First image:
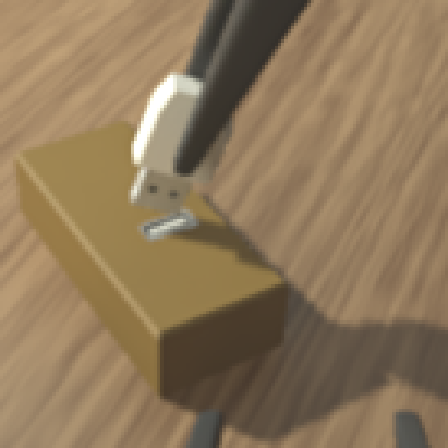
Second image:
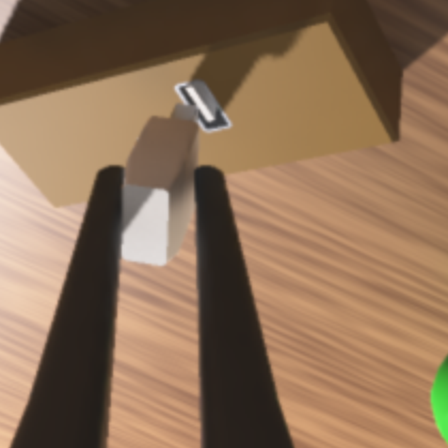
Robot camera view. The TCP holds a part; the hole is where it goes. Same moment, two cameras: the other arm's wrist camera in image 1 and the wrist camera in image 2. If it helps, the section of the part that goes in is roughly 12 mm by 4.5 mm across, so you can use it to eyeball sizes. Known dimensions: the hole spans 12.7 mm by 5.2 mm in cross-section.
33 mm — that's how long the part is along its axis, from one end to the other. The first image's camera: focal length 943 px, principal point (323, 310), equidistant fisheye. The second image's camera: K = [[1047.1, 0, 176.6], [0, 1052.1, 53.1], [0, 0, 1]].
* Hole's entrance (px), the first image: (168, 225)
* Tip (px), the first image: (155, 205)
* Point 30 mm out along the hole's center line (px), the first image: (169, 119)
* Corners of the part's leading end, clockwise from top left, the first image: (131, 194), (177, 205), (178, 216), (131, 204)
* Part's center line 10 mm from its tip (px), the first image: (168, 172)
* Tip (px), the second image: (186, 131)
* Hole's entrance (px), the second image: (203, 106)
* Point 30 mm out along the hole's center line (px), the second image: (174, 231)
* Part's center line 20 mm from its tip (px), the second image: (162, 184)
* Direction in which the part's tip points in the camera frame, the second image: [0.21, -0.41, 0.89]
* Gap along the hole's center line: 4.1 mm
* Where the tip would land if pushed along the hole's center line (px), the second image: (189, 115)
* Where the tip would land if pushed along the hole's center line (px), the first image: (155, 218)

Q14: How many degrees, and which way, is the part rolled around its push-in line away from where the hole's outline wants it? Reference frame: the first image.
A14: 26.5° clockwise.

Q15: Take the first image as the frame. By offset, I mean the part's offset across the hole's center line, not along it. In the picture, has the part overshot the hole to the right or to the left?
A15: It has overshot to the left.

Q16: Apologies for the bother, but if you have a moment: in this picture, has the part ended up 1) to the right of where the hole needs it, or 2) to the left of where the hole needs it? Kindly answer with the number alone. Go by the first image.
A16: 2

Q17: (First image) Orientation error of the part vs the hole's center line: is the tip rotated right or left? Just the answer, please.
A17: Left

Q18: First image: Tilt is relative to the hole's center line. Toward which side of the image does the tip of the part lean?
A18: Left

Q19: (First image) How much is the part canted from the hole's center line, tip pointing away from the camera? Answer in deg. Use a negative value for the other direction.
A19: -2.6

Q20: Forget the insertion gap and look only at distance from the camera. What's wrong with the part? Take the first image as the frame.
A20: Too far from the camera.

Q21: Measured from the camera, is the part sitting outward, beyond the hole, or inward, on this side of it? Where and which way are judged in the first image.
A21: Outward

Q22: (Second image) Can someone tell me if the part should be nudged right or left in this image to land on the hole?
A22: It should be nudged right.

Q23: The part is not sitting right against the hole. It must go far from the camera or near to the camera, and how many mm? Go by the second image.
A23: Near to the camera, by 3.6 mm.

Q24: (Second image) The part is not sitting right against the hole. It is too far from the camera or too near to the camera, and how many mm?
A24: Too far from the camera, by 3.6 mm.

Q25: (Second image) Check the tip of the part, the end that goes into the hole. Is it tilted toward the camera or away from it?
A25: Away from it
